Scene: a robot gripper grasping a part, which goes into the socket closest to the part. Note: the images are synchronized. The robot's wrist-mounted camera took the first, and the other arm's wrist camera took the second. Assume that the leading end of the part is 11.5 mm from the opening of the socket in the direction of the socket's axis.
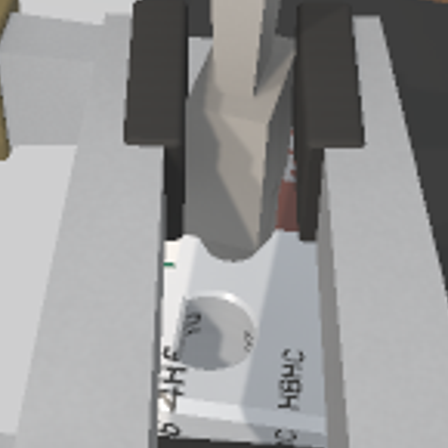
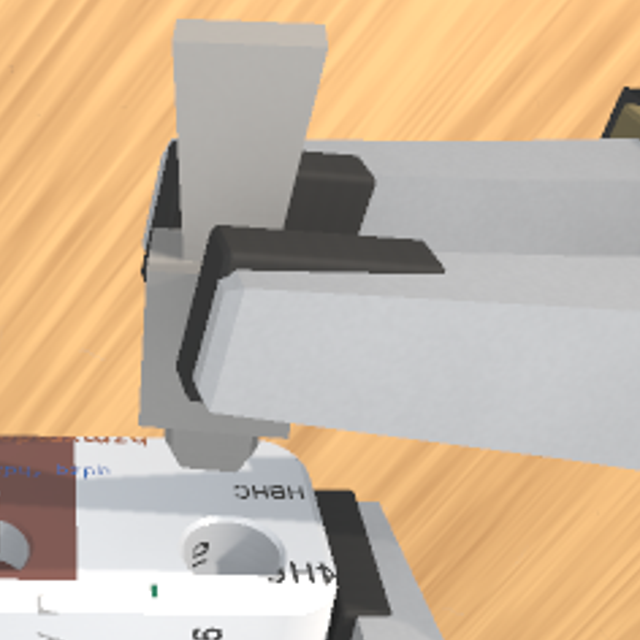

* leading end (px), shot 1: (231, 239)
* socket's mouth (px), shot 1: (209, 328)
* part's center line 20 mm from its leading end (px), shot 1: (241, 106)
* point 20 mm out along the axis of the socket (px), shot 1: (214, 205)
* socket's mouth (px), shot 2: (231, 550)
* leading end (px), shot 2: (209, 458)
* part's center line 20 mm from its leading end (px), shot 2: (224, 296)
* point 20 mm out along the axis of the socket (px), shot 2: (252, 405)
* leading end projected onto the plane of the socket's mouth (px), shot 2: (199, 539)
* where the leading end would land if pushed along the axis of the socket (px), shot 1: (228, 308)
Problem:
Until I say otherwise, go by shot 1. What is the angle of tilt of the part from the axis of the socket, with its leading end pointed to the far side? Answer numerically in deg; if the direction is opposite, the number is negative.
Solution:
-1
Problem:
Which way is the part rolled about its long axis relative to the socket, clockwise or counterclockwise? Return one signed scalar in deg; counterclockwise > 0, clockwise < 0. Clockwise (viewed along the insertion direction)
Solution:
-8
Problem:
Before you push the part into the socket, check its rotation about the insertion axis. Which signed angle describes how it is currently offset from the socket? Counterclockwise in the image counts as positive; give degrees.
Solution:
-8°
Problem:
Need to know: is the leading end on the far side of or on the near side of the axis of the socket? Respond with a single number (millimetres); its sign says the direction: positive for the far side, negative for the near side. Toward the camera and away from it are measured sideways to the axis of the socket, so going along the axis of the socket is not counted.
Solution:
3.2
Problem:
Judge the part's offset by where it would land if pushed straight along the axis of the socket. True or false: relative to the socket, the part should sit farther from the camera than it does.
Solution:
False
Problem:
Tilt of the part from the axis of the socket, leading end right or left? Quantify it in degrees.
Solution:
1° left
